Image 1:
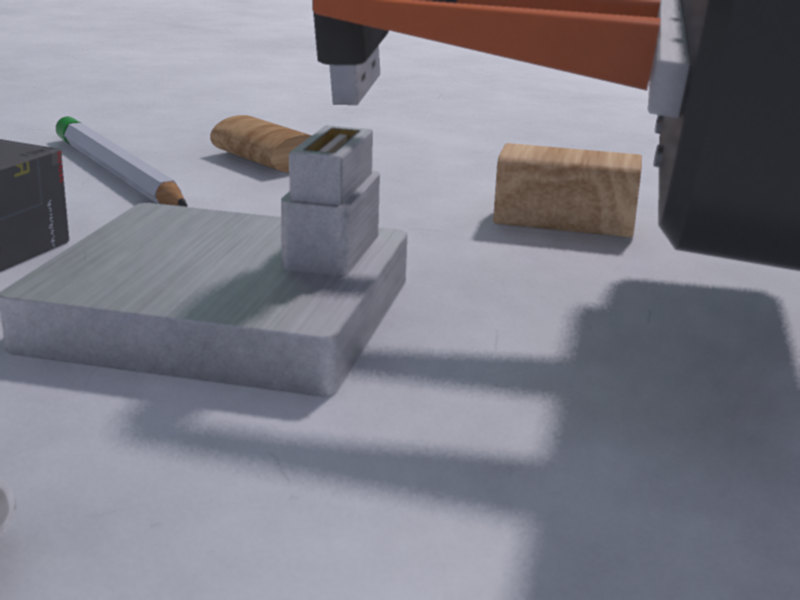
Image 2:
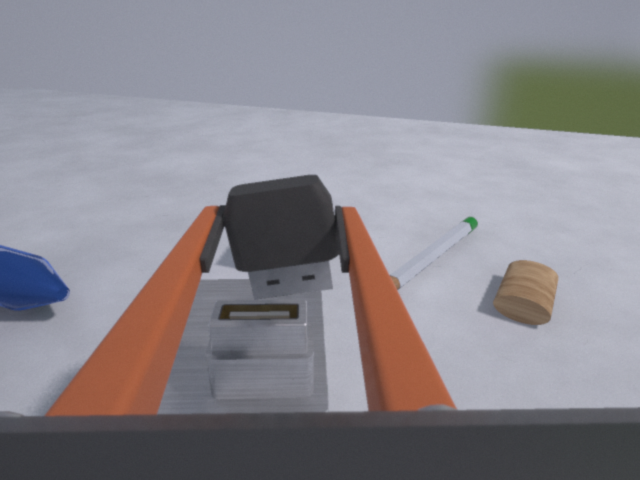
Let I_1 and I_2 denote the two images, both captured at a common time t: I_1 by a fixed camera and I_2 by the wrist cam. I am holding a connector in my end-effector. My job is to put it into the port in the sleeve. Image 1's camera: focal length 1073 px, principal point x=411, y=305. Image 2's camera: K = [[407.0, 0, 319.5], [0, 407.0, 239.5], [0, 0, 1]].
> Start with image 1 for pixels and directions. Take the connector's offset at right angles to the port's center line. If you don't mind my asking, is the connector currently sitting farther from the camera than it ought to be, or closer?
farther
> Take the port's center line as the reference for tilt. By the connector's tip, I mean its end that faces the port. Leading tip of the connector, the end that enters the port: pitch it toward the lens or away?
Toward the lens
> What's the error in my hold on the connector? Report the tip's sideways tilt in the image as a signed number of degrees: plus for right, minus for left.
5°
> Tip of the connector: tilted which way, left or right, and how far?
5° to the right
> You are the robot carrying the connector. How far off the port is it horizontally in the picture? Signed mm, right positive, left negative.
+5.8 mm
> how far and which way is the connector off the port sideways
5.8 mm right
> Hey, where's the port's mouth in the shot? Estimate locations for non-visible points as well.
x=332, y=139
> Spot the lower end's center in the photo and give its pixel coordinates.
x=357, y=89
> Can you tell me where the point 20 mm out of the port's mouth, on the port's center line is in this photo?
x=333, y=56
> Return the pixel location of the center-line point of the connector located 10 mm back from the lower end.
x=354, y=49
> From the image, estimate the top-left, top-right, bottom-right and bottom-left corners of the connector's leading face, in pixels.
x=356, y=74, x=380, y=75, x=358, y=105, x=332, y=105
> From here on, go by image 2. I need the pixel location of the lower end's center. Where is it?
x=294, y=289
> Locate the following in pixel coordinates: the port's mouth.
x=259, y=311
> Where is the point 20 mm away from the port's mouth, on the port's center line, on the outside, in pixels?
x=255, y=255
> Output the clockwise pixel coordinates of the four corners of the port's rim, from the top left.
x=223, y=305, x=297, y=304, x=297, y=318, x=219, y=319
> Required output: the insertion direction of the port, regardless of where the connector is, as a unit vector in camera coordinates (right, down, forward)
[-0.01, 0.89, 0.46]
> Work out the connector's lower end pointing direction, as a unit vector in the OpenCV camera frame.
[0.14, 0.90, 0.42]
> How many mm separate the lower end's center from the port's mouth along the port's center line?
10.3 mm
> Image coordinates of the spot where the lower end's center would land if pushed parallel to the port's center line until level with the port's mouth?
x=294, y=317
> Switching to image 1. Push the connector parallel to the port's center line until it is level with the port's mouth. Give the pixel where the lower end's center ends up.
x=356, y=131
